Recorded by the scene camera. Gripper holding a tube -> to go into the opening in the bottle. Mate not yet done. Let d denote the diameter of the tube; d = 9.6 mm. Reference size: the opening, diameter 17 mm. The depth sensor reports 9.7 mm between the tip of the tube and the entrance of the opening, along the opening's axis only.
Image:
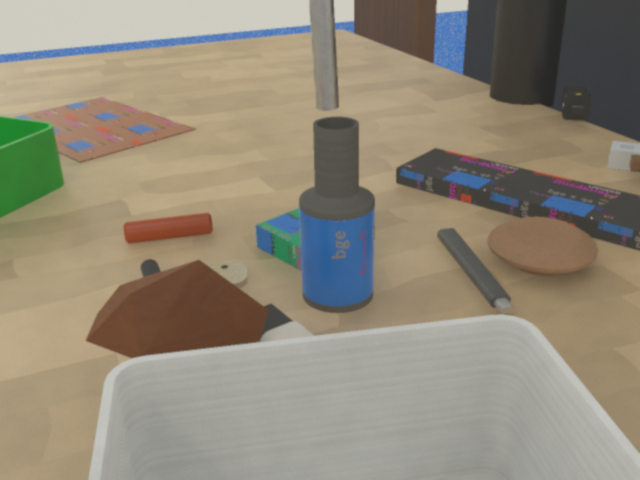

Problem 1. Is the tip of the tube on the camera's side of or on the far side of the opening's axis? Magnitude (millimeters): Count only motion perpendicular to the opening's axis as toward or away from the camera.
8.4 mm to the camera's side
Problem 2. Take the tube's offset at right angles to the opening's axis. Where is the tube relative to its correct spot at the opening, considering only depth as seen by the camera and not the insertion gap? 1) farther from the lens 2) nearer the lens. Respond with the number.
2
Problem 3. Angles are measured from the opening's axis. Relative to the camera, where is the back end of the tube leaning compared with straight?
Toward the camera
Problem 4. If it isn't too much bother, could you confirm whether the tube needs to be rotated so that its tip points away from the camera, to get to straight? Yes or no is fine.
No
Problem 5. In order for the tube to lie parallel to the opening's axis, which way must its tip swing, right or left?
Left
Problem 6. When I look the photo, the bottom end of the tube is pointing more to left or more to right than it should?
right
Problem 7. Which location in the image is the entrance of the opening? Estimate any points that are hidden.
(336, 123)
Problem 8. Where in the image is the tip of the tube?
(327, 106)
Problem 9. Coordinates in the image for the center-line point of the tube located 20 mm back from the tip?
(324, 58)
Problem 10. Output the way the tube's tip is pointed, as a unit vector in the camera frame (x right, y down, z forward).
[0.06, 0.85, 0.52]
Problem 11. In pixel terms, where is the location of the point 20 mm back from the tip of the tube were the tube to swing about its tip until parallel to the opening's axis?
(326, 57)
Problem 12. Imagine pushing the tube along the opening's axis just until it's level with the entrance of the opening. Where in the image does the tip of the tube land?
(328, 129)
